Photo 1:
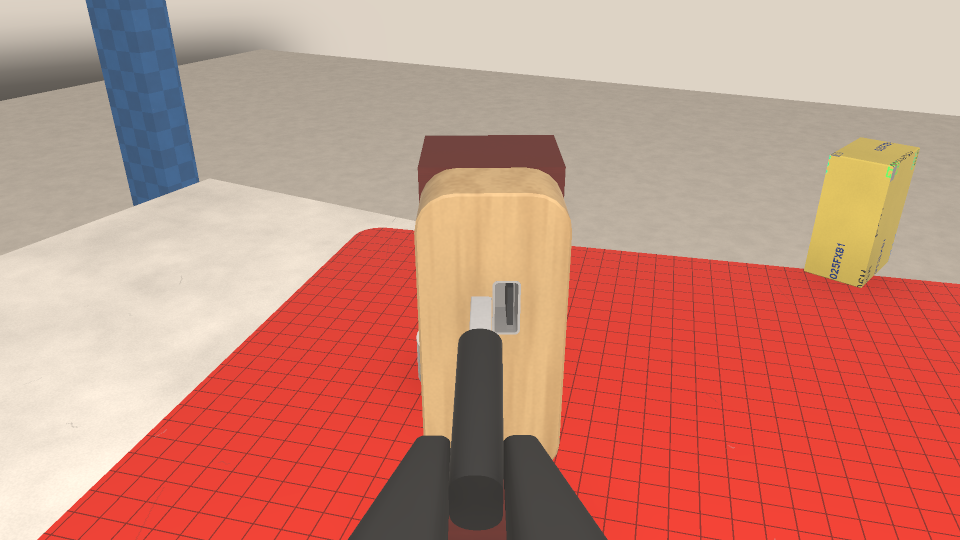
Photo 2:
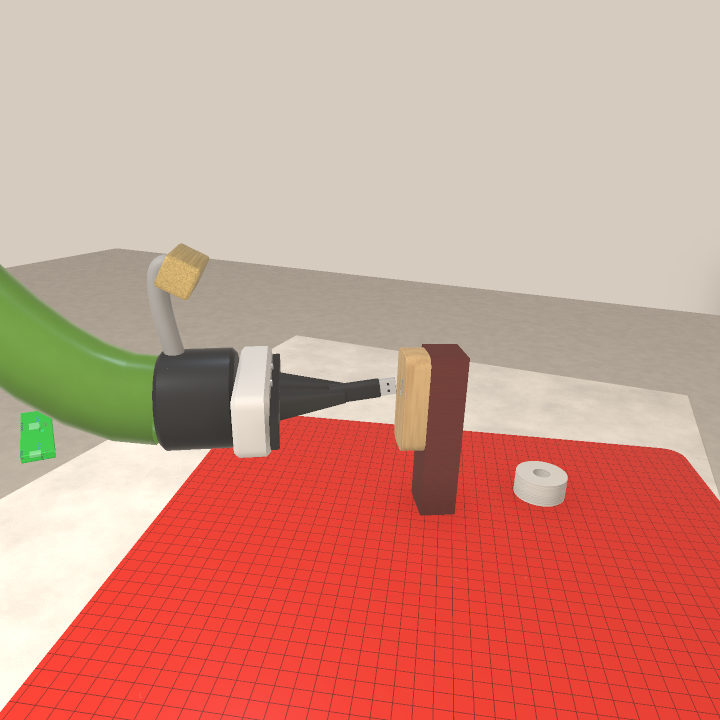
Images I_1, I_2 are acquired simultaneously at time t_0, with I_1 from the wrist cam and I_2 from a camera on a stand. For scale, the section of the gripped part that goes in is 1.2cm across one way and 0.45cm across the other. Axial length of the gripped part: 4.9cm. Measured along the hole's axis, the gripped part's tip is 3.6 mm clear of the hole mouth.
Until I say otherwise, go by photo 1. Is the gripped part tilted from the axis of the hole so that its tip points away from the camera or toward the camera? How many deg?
9° toward

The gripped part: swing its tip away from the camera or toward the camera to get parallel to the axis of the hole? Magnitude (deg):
9° away

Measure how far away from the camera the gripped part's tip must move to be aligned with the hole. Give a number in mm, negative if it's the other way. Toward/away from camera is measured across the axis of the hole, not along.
-0.1

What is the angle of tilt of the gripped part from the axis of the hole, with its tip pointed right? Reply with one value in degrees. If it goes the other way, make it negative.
2

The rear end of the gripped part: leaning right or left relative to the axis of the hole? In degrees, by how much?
2° left

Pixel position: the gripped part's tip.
[481, 317]

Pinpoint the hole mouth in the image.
[506, 308]

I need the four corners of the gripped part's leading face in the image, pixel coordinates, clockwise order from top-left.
[470, 295], [491, 296], [491, 338], [471, 338]

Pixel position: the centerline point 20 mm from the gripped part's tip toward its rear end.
[479, 380]

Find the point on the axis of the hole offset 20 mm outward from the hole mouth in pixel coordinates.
[510, 356]

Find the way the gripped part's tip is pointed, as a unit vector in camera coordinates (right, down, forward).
[0.02, -0.58, 0.82]

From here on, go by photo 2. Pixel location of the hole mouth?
[401, 387]

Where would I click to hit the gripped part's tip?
[395, 385]

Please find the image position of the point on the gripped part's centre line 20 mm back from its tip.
[369, 389]

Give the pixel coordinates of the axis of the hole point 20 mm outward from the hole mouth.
[374, 387]

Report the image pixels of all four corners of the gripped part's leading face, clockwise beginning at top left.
[394, 376], [395, 378], [396, 393], [395, 391]

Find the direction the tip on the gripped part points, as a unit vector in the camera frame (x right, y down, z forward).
[0.99, -0.14, 0.05]

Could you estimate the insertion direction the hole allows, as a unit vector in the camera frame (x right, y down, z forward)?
[0.99, -0.01, 0.12]

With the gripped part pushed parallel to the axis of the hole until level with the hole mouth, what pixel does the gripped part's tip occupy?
[400, 385]

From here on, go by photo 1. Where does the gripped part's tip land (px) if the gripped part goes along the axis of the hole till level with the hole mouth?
[481, 309]
